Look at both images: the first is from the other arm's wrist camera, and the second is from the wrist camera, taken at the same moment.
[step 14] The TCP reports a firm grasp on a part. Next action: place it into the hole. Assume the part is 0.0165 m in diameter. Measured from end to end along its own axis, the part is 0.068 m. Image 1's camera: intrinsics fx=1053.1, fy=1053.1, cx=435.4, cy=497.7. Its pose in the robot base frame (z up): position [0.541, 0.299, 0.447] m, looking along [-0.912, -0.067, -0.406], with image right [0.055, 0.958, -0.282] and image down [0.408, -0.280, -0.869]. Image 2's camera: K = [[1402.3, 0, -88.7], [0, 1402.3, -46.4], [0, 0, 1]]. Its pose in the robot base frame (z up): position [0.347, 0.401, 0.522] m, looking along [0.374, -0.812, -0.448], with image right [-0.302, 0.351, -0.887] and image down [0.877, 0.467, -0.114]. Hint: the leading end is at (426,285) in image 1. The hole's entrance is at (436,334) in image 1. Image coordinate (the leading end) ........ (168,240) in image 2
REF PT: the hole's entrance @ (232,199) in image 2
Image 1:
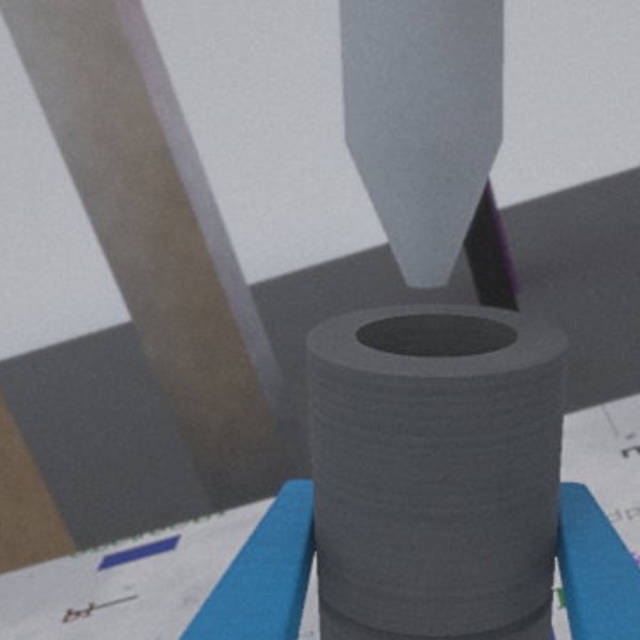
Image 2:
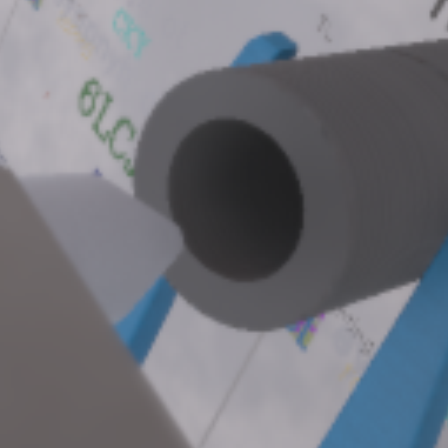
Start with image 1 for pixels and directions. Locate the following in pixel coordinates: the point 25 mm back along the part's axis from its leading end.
(422,34)

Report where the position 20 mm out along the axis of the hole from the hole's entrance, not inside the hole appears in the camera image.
(437,153)

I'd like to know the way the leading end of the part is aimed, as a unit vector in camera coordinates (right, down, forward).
[0.02, 0.95, 0.32]

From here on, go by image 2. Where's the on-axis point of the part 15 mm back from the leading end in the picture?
(84,250)

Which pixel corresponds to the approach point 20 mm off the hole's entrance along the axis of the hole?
(120,226)

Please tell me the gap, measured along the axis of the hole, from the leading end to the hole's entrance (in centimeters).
0.70 cm

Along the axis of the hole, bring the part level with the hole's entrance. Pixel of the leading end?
(205,230)

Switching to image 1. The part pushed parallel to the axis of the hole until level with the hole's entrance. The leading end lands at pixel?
(426,347)

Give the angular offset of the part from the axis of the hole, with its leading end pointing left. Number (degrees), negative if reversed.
-1

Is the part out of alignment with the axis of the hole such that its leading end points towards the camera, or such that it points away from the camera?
Towards

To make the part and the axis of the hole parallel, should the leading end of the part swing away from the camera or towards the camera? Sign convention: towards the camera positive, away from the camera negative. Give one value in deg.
-5

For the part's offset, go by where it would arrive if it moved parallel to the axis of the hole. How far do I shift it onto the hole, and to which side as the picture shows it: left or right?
1.1 mm to the right

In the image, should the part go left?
No

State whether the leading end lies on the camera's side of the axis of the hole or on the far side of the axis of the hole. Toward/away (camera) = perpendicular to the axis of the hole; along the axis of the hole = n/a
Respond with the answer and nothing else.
Camera's side

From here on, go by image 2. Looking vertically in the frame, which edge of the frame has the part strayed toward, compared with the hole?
The bottom edge

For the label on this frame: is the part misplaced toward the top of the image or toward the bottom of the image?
Bottom
